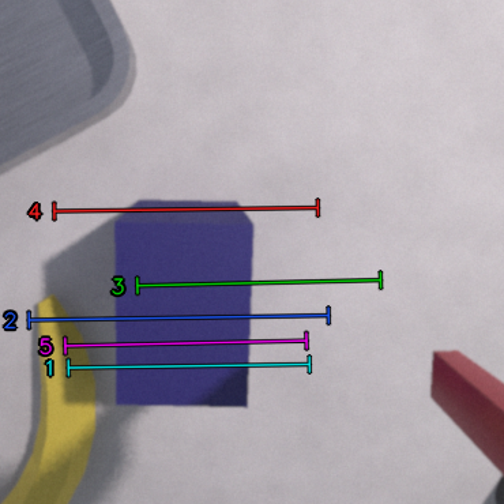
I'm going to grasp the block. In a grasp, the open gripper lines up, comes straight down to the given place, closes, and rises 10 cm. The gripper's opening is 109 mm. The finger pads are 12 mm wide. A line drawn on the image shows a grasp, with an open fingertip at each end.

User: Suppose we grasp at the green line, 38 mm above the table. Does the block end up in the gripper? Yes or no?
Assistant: No
